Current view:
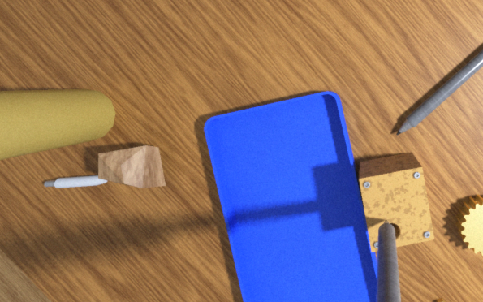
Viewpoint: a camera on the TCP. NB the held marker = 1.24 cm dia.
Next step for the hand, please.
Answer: Swing the held marker's back end 4° right, pivoting on its leading end. Shift the held marker 0.24 cm right and 1.07 cm away from the camera. Then guide it straight in.

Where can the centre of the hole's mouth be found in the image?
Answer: [391, 232]

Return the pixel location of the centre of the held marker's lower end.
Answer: [386, 220]

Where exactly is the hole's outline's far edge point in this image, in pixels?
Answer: [392, 240]

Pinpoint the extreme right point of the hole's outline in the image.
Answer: [399, 230]

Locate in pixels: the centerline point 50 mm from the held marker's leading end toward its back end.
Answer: [387, 258]

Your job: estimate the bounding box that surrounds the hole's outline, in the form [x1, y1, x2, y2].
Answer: [382, 223, 399, 240]

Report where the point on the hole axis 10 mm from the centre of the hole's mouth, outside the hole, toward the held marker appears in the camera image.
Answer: [392, 238]

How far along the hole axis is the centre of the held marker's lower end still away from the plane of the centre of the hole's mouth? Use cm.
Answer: 0.16 cm

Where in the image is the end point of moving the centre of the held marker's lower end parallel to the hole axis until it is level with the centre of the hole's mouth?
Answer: [386, 219]

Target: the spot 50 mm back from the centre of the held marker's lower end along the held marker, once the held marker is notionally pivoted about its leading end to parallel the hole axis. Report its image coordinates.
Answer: [392, 257]

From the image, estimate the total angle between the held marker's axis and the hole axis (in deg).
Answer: 4°
